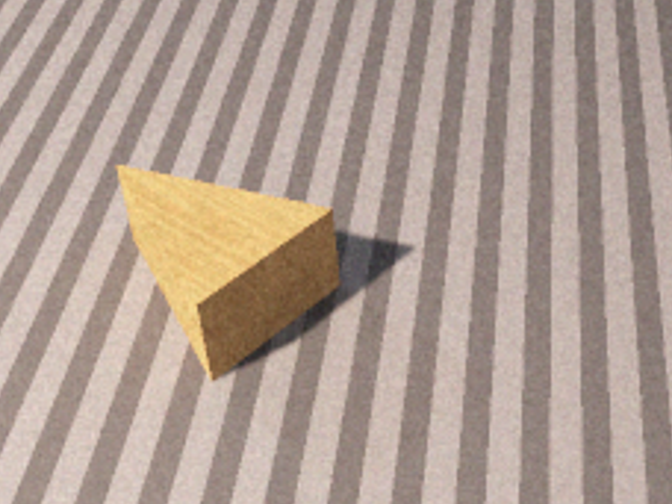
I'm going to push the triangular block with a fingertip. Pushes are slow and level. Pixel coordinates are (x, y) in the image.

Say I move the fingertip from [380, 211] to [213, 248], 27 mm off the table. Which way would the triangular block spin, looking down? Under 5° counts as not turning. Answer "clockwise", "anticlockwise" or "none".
clockwise
